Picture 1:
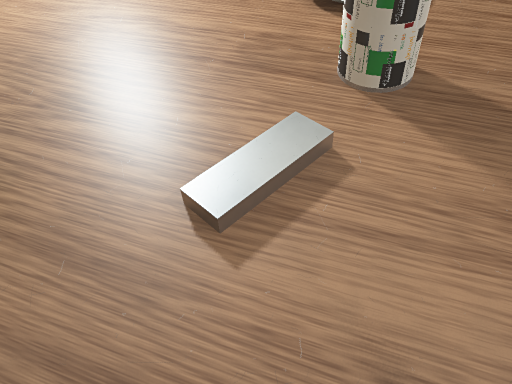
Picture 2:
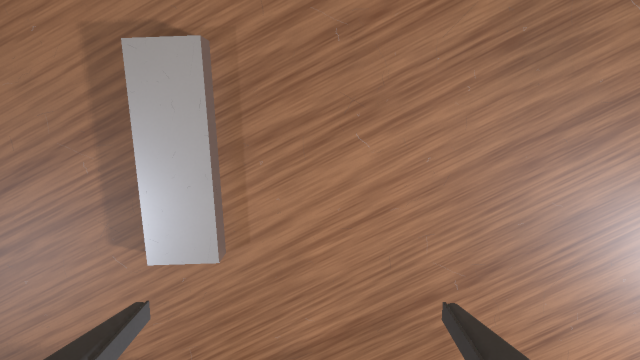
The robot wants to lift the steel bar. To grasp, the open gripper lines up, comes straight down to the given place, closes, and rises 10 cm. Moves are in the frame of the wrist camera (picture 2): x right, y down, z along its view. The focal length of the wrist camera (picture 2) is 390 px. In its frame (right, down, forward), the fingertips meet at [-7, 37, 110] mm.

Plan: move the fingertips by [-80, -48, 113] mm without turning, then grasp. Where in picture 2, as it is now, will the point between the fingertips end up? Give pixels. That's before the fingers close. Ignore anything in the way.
[167, 159]

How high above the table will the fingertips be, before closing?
8 mm

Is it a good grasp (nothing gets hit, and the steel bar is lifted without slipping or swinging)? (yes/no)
yes

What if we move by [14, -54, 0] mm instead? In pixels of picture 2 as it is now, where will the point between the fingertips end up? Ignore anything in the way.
[344, 118]

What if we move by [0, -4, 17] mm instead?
[299, 279]

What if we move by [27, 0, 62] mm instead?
[365, 263]
